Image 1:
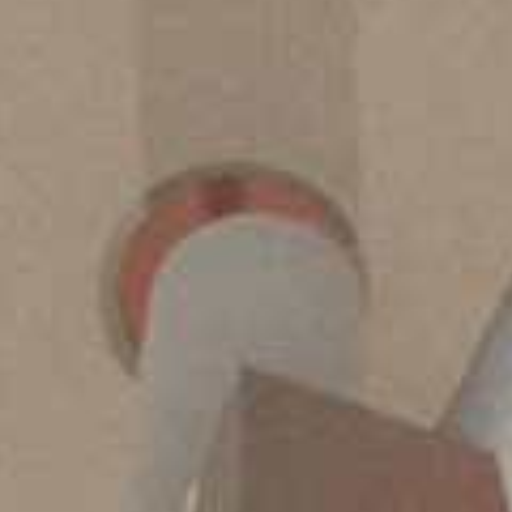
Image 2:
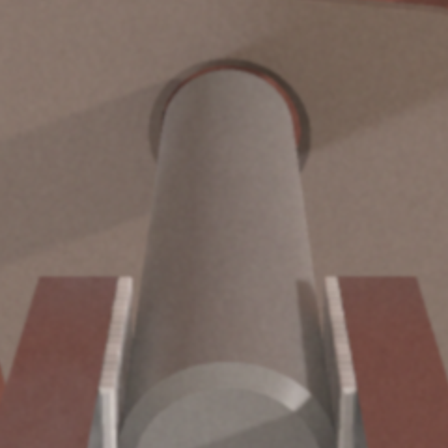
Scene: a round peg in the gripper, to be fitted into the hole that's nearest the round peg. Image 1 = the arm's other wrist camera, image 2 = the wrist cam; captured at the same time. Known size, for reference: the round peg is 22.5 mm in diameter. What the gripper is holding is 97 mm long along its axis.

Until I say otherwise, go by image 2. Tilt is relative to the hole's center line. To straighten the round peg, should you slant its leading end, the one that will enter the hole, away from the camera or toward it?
toward
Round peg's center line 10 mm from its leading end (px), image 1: (256, 344)
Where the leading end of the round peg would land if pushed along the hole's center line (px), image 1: (256, 302)
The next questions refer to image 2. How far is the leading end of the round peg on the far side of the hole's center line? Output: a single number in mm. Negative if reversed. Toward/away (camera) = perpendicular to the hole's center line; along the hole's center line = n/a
-2.5
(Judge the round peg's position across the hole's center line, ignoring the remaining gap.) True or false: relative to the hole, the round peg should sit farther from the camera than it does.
True
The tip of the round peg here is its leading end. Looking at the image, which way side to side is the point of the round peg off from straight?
Left
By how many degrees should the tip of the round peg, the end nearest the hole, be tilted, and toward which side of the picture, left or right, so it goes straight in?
4° to the right
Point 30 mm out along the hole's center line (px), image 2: (212, 211)
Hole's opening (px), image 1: (233, 294)
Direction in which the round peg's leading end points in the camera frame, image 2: [0.00, -0.29, 0.96]
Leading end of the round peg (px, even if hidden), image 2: (227, 128)
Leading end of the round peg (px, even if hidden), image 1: (256, 309)
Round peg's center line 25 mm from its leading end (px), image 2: (227, 185)
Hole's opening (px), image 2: (229, 135)
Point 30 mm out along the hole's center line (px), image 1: (229, 378)
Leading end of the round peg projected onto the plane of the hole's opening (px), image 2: (229, 122)
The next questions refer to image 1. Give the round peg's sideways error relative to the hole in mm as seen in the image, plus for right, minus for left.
+2.4 mm
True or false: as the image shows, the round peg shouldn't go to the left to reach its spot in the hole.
False
